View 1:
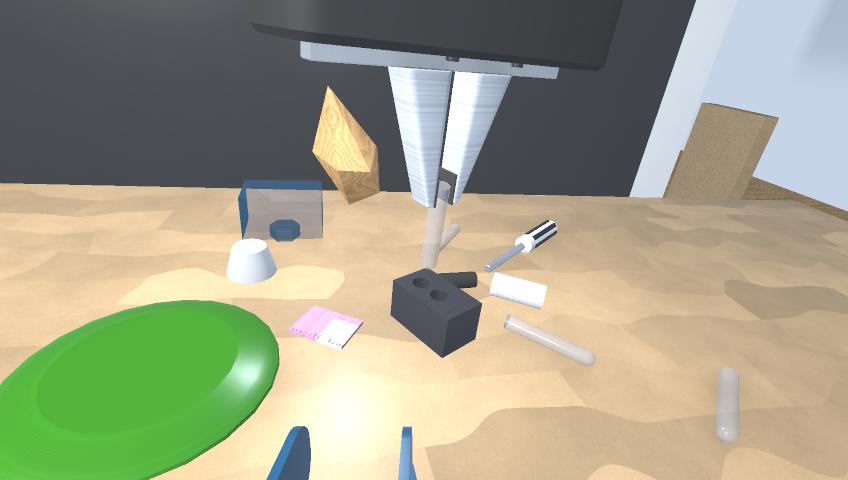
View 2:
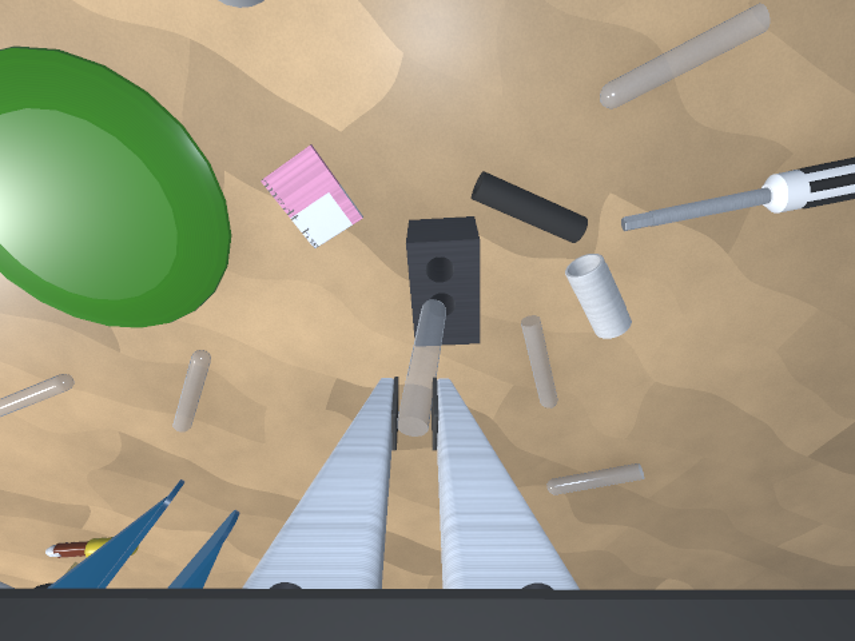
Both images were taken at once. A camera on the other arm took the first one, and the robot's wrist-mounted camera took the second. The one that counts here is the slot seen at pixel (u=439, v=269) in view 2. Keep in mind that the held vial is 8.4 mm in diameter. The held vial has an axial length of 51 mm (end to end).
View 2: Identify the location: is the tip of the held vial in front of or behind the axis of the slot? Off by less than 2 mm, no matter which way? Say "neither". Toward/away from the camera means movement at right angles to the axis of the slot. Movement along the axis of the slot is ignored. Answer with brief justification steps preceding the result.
View 2: leading end at (435, 304), slot at (439, 269)
View 1: leading end at (428, 267), slot at (421, 282)
Let g be the gap along the axis, d the offset away from view 2's camera, and s the offset to the right in view 2
s ≈ -1.9 mm
In view 2 it looks 11.6 mm out along the axis: 0.42 g + 0.91 d + 0.01 s = 11.6
In view 1 it looks 8.7 mm out along the axis: 0.84 g - 0.39 d + 0.37 s = 8.7
Solving: g = 14.1 mm, d = 6.3 mm
=> Behind
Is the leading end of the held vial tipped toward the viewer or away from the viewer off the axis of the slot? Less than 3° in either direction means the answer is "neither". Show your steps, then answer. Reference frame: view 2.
Leading end at (435, 304)
50 mm back along its center line: (412, 424)
If it were straight, that would be at (436, 402)
The difference has a component of 24.7 px away from the viewer
At about 2.95 px/mm, that's 24.7 / 2.95 = 8.4 mm
Its rear end leans asin(8.4 / 50) = 10° that way, so its leading end points toward the viewer
=> Toward
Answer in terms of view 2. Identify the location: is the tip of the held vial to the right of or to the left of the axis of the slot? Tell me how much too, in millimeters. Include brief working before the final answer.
Leading end at (435, 304), slot at (439, 269)
Gap along the axis ≈ 14.0 mm
Pushed straight in, it lands at (435, 285)
Its miss has a component of 5.3 px to the left
Scale that way ≈ 2.75 px/mm
Offset = 5.3 / 2.75 = 1.9 mm
=> Left, 1.9 mm
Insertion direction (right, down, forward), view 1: [-0.10, 0.89, 0.45]
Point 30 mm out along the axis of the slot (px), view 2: (441, 311)
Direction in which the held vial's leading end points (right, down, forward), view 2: [0.13, -0.65, 0.75]
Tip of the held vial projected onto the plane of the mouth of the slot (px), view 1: (425, 289)
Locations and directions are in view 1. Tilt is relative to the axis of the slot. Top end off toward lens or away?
toward
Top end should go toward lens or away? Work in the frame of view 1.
away
